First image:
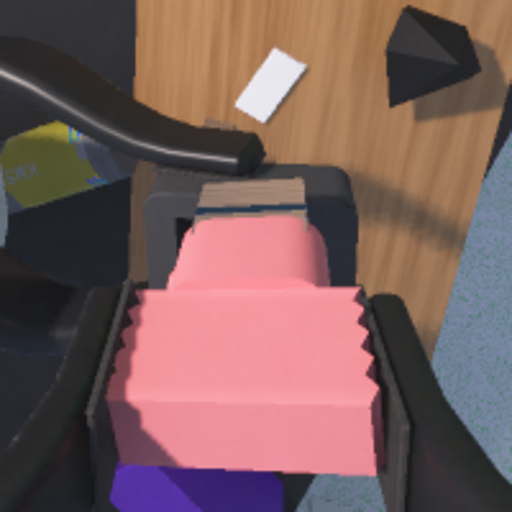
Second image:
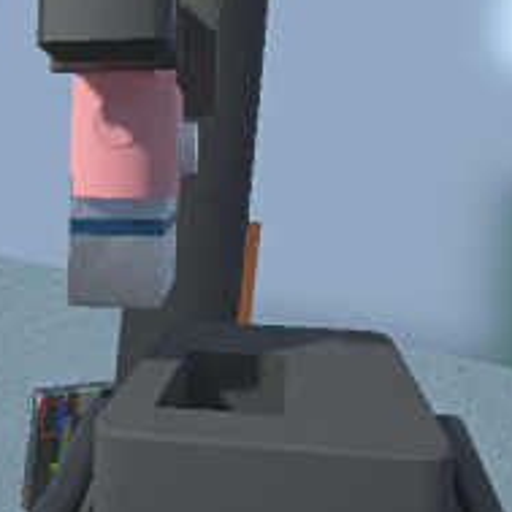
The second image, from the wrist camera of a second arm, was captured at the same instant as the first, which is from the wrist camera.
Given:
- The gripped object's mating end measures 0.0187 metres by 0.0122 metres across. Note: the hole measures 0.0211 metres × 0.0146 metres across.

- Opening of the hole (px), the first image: (224, 250)
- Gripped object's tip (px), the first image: (256, 208)
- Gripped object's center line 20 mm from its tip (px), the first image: (251, 276)
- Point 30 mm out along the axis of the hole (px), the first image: (206, 361)
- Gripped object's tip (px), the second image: (126, 292)
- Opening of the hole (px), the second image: (228, 378)
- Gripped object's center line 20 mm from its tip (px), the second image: (130, 154)
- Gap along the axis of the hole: 8.6 mm
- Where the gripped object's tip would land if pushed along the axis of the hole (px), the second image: (124, 353)
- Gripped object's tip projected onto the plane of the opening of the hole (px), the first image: (258, 185)
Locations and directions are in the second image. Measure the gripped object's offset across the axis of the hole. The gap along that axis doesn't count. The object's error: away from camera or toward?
Away from the camera.
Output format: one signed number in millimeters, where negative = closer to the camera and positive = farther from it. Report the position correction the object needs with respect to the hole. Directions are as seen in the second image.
-10.2
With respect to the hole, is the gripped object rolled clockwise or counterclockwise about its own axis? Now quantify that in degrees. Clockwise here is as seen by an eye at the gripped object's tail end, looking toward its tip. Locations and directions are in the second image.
6.3° counterclockwise
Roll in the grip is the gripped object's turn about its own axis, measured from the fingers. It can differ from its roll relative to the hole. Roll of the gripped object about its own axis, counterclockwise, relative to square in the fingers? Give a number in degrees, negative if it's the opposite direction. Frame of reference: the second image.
+6.4
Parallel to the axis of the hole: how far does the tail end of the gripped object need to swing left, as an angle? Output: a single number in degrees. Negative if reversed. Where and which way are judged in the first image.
0.0
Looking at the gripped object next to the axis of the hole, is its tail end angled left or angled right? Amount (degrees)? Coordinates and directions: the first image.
0.0°
